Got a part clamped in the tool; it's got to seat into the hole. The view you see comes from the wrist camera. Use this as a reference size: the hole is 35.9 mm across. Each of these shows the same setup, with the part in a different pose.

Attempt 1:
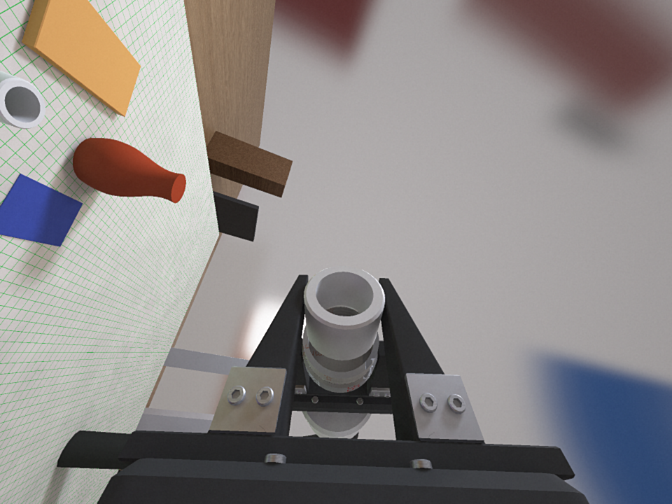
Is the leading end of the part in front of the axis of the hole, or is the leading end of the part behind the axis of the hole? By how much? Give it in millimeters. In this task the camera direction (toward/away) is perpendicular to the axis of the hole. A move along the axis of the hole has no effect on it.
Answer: 0.1 mm in front
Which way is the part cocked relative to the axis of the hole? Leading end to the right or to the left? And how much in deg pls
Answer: 1° left
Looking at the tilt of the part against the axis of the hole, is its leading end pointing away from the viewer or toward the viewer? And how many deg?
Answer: 9° toward
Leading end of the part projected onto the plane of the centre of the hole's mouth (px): (340, 336)

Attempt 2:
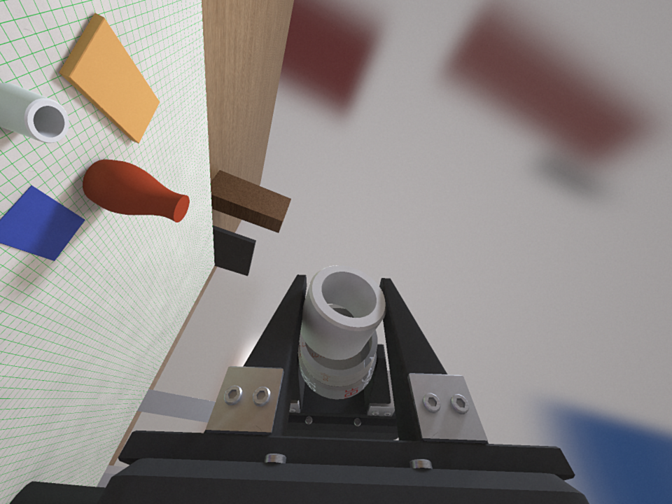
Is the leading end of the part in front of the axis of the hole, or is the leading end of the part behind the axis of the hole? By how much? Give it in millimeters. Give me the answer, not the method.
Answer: 0.8 mm in front
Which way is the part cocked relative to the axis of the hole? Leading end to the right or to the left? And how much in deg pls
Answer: 14° left
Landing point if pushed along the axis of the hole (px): (333, 336)

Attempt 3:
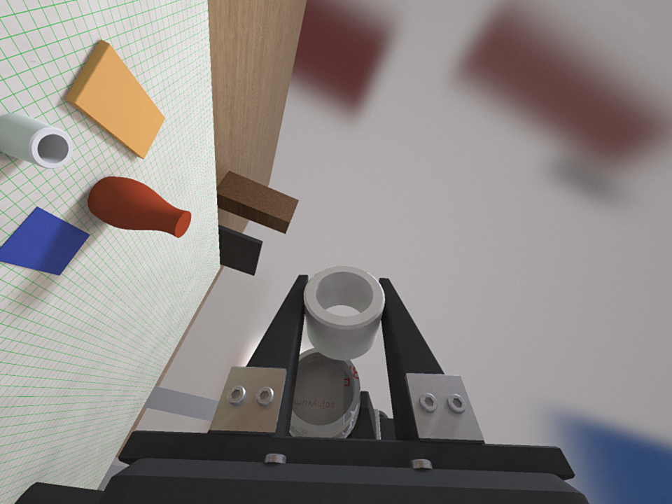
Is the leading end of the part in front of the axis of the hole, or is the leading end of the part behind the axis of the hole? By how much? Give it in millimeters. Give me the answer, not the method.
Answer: 16.4 mm behind
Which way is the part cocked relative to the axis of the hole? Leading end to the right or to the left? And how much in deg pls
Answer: 1° right
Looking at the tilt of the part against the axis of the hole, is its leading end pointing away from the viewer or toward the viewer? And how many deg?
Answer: 0°
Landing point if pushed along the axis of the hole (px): (339, 354)

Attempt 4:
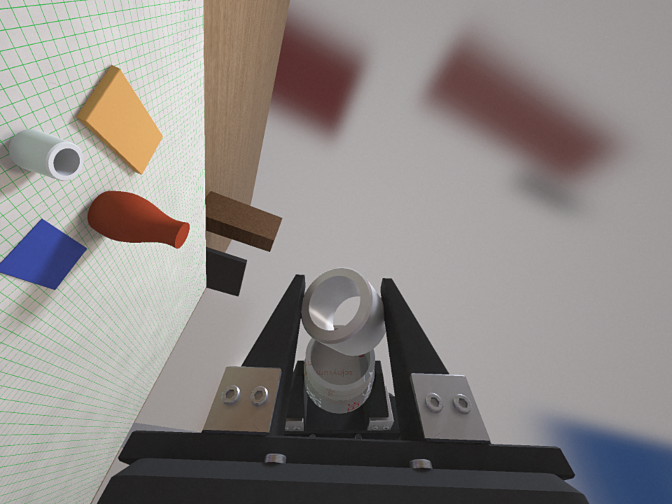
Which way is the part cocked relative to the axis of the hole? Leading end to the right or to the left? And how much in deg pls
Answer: 25° right
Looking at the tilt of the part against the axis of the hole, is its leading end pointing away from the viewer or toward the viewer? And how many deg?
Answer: 24° away
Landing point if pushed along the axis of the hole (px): (350, 354)

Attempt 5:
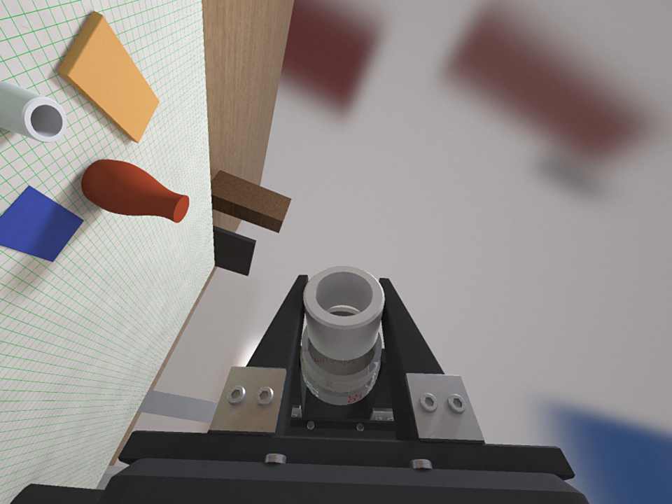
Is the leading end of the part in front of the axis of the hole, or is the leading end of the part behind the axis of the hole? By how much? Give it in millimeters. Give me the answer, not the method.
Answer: 2.2 mm behind
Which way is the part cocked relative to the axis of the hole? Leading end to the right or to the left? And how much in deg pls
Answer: 2° right
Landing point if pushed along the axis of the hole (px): (341, 335)

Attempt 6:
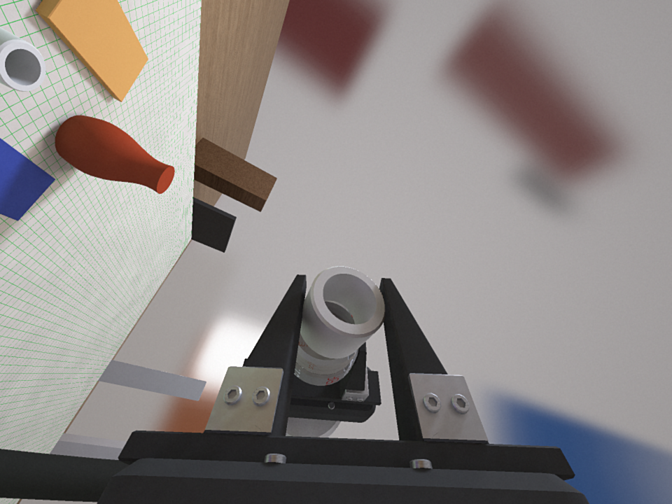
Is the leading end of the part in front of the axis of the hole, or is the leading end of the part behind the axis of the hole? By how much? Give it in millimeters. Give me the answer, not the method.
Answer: 4.4 mm in front
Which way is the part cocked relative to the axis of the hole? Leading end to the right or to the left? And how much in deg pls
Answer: 10° left
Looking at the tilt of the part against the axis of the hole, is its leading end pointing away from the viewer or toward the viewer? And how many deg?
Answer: 2° away
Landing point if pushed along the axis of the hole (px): (328, 336)

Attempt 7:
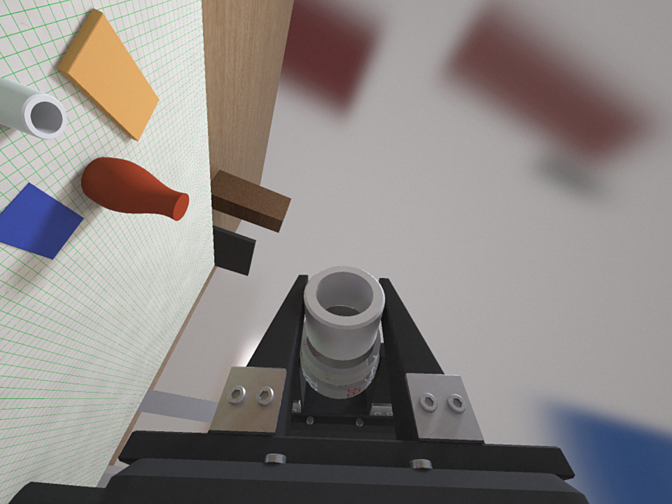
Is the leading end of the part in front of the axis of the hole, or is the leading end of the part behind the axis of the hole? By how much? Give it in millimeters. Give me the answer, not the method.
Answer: 0.0 mm
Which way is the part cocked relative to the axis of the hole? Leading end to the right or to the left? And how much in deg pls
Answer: 0°
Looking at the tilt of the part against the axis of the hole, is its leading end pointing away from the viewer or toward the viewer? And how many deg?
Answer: 0°
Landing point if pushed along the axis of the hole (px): (340, 333)
